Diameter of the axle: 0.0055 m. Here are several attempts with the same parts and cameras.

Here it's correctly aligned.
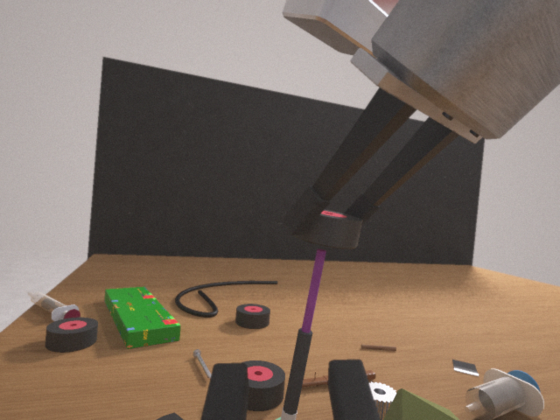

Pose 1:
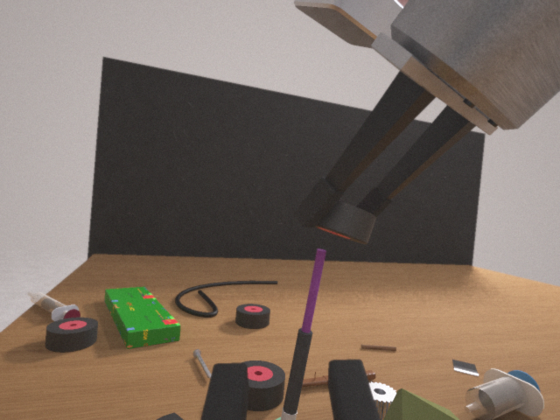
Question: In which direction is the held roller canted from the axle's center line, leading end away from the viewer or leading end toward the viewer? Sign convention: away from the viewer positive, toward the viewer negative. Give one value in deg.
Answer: -11
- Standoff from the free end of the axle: 12.2 mm

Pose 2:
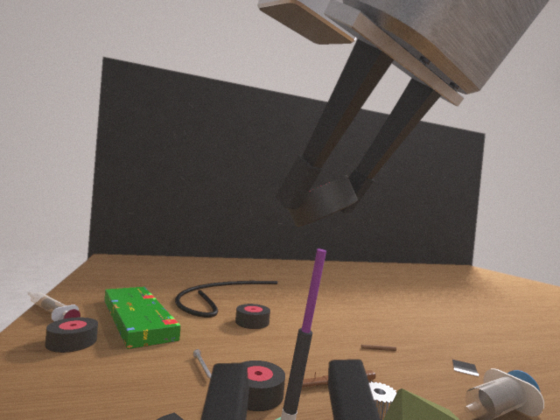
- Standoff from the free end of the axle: 22.4 mm

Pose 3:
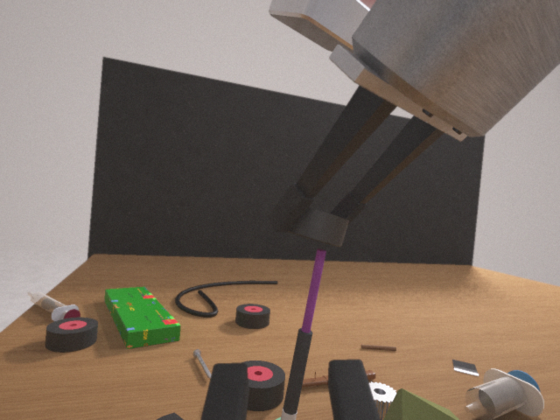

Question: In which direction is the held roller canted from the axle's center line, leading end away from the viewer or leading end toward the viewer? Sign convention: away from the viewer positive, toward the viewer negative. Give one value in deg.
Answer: -8
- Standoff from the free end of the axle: 6.5 mm

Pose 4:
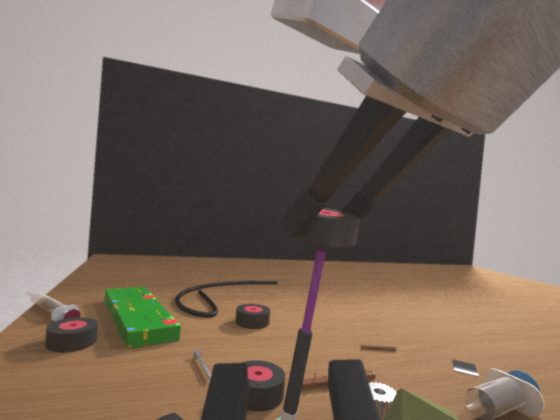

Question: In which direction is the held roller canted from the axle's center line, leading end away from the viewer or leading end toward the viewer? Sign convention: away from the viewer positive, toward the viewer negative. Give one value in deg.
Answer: 3
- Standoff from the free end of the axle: 6.3 mm

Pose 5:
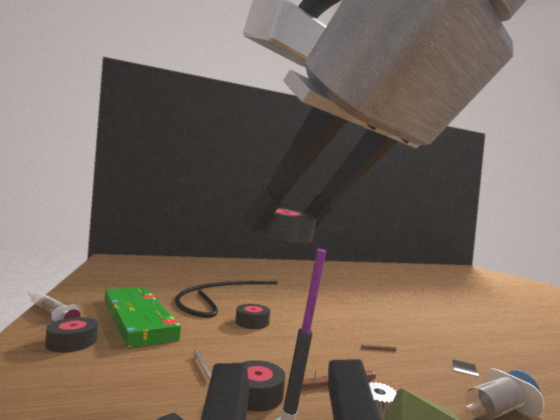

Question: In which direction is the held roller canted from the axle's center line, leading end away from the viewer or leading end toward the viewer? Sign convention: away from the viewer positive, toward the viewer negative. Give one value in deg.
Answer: 0
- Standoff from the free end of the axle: 0.2 mm

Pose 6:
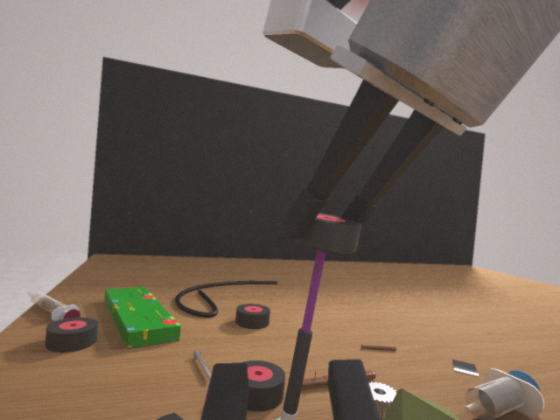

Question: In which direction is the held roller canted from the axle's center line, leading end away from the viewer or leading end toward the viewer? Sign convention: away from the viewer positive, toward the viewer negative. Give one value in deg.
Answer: 0
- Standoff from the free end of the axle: 3.7 mm

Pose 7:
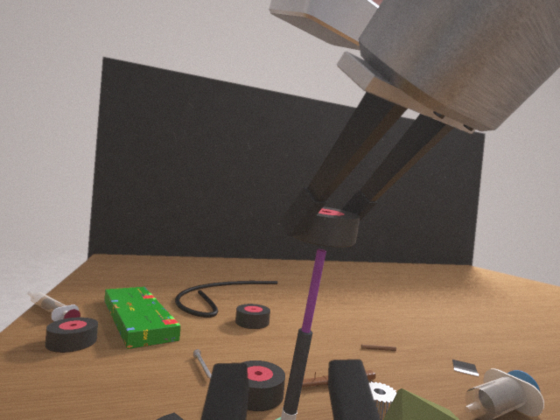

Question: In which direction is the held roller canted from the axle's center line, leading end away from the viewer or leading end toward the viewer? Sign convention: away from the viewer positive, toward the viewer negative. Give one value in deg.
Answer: 3
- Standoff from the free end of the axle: 7.2 mm
